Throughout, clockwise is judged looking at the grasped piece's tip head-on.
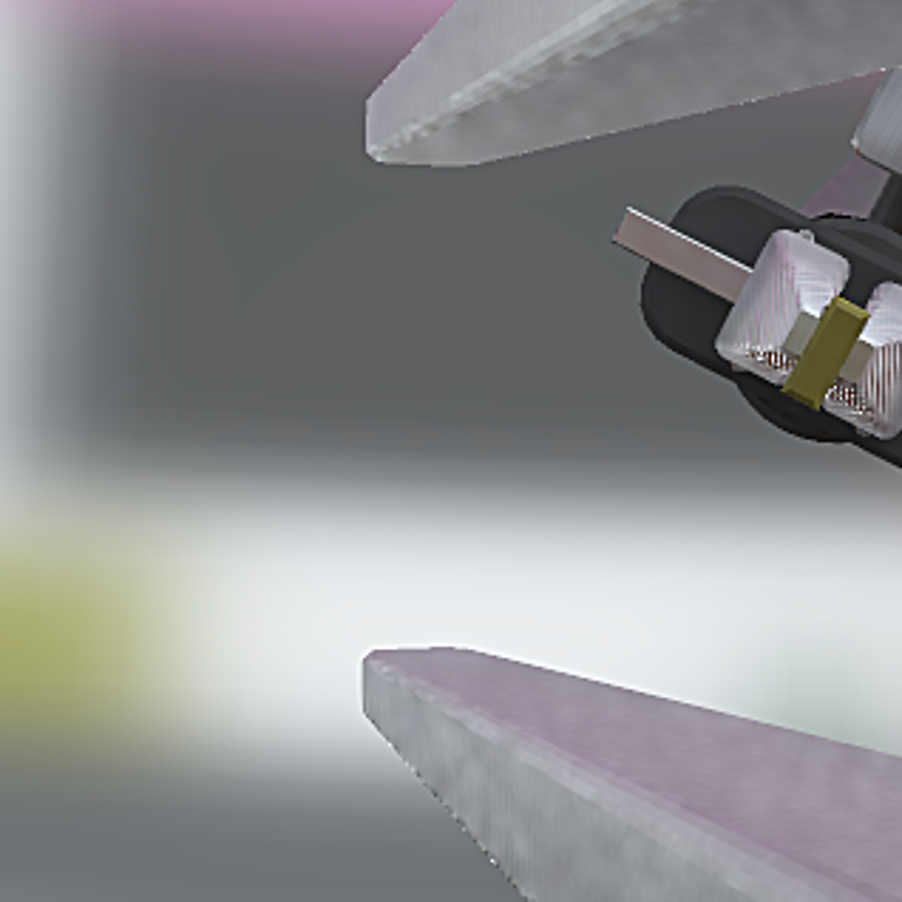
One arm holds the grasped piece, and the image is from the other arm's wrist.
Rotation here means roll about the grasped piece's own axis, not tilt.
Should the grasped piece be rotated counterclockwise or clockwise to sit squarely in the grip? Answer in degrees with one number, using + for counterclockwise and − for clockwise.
1
